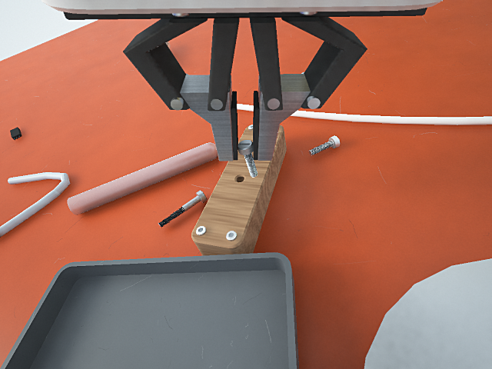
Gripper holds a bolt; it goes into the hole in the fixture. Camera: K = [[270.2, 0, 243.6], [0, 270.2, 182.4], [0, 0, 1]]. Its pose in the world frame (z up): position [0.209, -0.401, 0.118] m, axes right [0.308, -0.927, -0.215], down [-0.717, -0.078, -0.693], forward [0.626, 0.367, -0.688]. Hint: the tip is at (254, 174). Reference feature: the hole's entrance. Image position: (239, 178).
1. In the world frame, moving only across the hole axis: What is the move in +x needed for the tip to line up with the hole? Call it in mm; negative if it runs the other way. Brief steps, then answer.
Move right ≈ -7.8 mm, along [0.49, -0.87, 0.00]
Move away from the camera ≈ 7.3 mm, along [0.87, 0.49, 0.00]
x: -7.8 × 0.49 + 7.3 × 0.87 = 2.5 mm
=> +2.5

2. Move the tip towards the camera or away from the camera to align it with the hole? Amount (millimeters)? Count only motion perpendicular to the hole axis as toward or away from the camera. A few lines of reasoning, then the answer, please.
Tip at (254, 174), hole at (239, 178)
Gap along the axis ≈ 6.2 mm
Pushed straight in, it lands at (256, 183)
Its miss has a component of 9.2 px towards the camera
Scale that way ≈ 1.27 px/mm
Offset = 9.2 / 1.27 = 7.2 mm
=> 7.2 mm away

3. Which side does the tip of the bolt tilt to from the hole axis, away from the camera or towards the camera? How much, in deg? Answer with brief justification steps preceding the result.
Tip at (254, 174)
10 mm back along its center line: (249, 160)
If it were straight, that would be at (250, 160)
The difference has a component of 0.5 px away from the camera
At about 1.29 px/mm, that's 0.5 / 1.29 = 0.4 mm
Its upper end leans asin(0.4 / 10) = 2° that way, so its tip points towards the camera
=> 2 deg towards

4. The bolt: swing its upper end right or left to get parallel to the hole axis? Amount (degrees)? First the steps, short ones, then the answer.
Tip at (254, 174)
10 mm back along its center line: (249, 160)
If it were straight, that would be at (250, 160)
The difference has a component of 0.6 px left
At about 2.04 px/mm, that's 0.6 / 2.04 = 0.3 mm
Its upper end leans asin(0.3 / 10) = 2° that way, so its tip points right
=> 2 deg right

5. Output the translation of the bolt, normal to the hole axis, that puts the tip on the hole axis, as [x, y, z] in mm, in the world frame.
[2.6, 10.3, 0.0]

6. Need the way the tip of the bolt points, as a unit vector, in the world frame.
[-0.02, -0.04, -1.00]
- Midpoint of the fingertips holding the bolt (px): (245, 150)
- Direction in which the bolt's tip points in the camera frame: [0.25, 0.71, 0.66]
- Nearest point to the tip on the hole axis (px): (237, 170)
